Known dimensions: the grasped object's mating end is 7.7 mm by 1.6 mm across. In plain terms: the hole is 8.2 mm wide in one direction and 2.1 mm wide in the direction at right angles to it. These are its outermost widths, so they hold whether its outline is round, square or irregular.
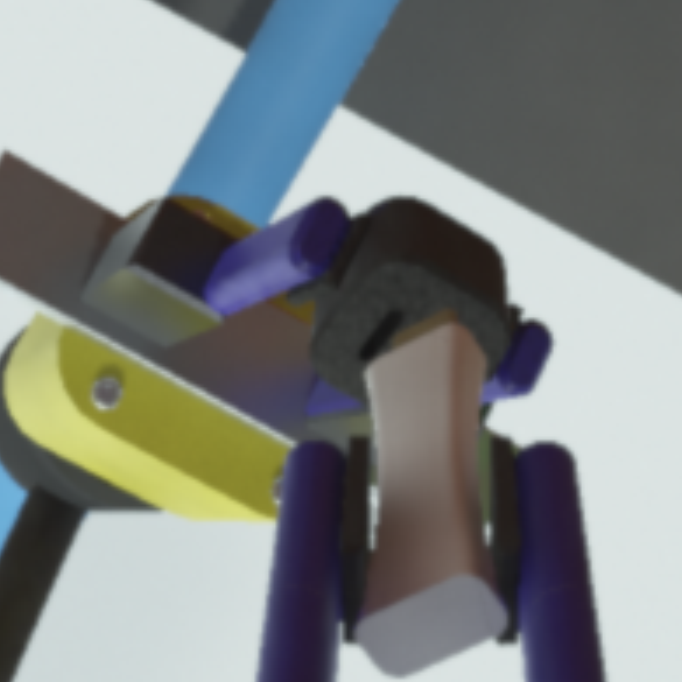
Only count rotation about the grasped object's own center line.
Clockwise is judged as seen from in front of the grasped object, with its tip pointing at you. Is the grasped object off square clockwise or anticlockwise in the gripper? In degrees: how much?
Clockwise, 30 deg

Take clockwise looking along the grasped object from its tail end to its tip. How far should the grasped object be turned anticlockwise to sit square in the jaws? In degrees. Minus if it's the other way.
-30
